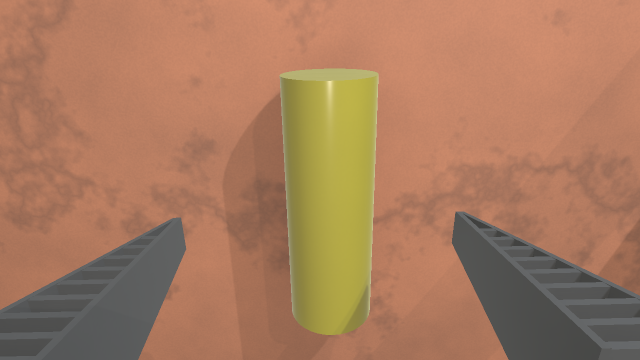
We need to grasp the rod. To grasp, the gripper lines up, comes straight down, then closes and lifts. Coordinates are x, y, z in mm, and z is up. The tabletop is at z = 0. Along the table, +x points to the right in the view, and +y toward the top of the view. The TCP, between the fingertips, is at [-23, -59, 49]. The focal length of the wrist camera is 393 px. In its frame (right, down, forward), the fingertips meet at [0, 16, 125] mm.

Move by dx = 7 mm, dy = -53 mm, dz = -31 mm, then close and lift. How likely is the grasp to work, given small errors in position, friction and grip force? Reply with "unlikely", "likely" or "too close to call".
likely

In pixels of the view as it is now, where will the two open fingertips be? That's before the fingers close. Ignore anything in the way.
[236, 303] and [430, 299]

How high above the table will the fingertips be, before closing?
18 mm

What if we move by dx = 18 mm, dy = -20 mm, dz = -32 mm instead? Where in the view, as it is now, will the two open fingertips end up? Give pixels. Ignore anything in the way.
[257, 236] and [465, 231]

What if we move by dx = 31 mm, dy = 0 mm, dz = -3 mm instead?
[280, 228] and [543, 222]

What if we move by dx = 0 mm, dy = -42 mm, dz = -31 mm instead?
[218, 283] and [418, 278]

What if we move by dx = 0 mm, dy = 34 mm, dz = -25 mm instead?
[193, 110] and [442, 105]

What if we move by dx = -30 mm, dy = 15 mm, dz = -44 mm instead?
[138, 147] and [350, 142]

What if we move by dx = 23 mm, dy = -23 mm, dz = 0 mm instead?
[261, 291] and [513, 286]

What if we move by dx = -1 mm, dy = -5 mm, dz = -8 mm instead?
[188, 234] and [440, 228]
